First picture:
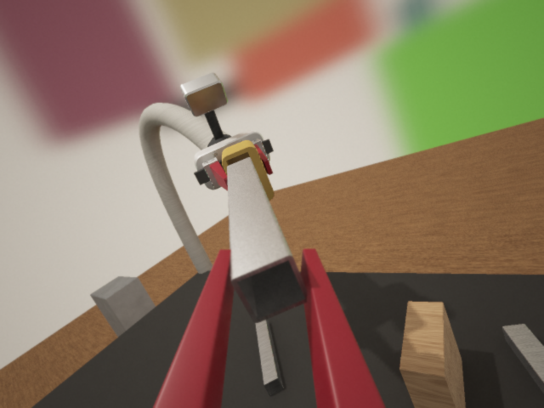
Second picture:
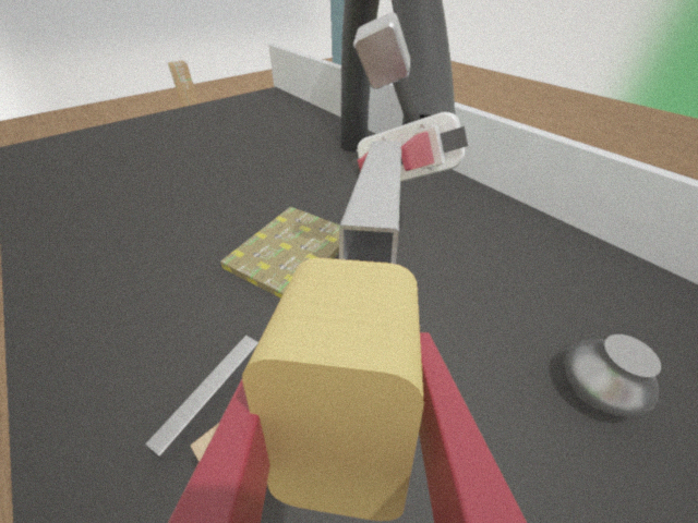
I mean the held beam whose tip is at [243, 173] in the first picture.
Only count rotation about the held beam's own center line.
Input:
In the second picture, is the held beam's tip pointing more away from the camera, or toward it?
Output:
Toward
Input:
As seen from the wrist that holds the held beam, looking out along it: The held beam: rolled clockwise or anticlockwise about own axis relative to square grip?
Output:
Anticlockwise
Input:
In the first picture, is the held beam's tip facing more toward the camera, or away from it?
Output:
Away
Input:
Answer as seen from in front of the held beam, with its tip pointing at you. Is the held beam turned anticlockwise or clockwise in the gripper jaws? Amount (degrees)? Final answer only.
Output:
21 degrees clockwise
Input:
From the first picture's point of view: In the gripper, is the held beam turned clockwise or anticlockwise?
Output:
Anticlockwise
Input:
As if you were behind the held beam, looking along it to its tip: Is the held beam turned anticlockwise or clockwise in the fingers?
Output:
Anticlockwise
